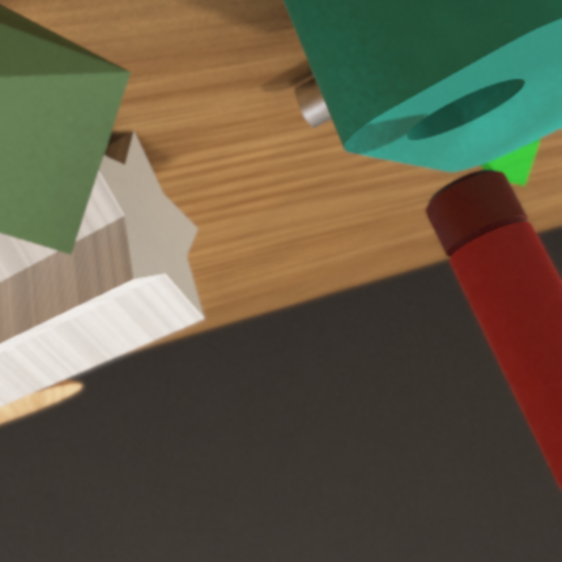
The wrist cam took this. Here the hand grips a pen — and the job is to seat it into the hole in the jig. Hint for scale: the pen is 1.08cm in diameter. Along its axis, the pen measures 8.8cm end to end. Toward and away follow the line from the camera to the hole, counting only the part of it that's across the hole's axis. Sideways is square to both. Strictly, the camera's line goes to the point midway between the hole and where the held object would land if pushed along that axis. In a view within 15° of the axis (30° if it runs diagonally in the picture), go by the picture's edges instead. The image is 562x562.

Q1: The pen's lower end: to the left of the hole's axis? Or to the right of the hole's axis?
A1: Left
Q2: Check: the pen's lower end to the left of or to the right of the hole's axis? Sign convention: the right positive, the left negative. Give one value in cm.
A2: -0.40
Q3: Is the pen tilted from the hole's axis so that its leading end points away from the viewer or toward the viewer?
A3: Away
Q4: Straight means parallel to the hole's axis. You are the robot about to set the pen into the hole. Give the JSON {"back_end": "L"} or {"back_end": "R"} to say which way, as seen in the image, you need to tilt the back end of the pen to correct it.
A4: {"back_end": "L"}
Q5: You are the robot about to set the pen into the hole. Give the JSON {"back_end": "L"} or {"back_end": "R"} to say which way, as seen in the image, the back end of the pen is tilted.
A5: {"back_end": "R"}
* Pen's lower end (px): (461,188)
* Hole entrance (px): (464,111)
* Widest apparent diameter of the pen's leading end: 72 px
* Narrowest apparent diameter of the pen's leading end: 20 px
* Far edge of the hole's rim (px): (468,122)
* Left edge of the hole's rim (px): (407,138)
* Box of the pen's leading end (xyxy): [429, 169, 494, 205]
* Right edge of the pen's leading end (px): (494,171)
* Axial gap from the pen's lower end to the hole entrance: 1.00 cm
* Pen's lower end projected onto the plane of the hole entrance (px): (433,122)
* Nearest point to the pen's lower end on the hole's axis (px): (492,176)
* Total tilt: 10°
